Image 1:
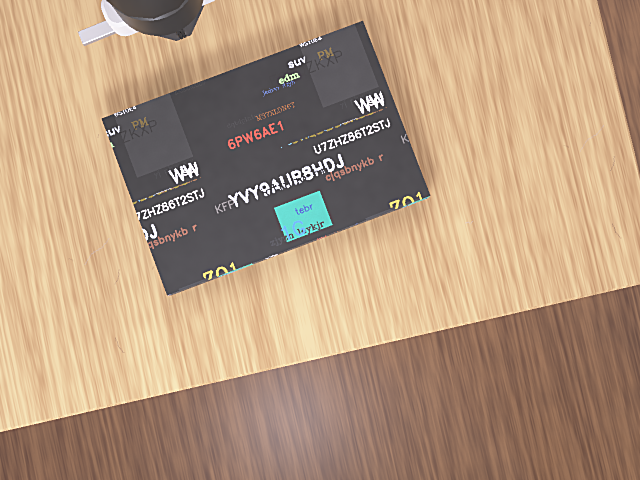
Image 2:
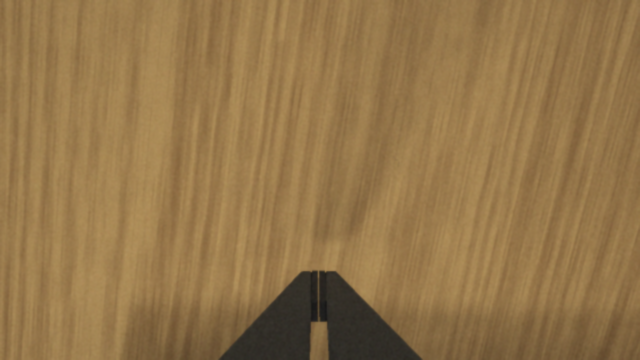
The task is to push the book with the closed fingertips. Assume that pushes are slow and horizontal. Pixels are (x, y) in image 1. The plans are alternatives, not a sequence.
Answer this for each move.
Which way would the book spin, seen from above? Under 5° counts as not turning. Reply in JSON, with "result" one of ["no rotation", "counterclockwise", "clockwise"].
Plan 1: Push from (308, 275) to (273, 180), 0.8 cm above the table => {"result": "no rotation"}
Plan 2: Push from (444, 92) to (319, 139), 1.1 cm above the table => {"result": "no rotation"}
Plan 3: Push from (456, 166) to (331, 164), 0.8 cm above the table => {"result": "no rotation"}
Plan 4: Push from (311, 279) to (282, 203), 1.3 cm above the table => {"result": "no rotation"}
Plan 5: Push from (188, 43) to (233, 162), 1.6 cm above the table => {"result": "counterclockwise"}
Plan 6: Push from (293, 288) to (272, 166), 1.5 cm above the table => {"result": "no rotation"}
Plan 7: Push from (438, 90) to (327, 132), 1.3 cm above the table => {"result": "no rotation"}
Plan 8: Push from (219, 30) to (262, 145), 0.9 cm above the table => {"result": "no rotation"}
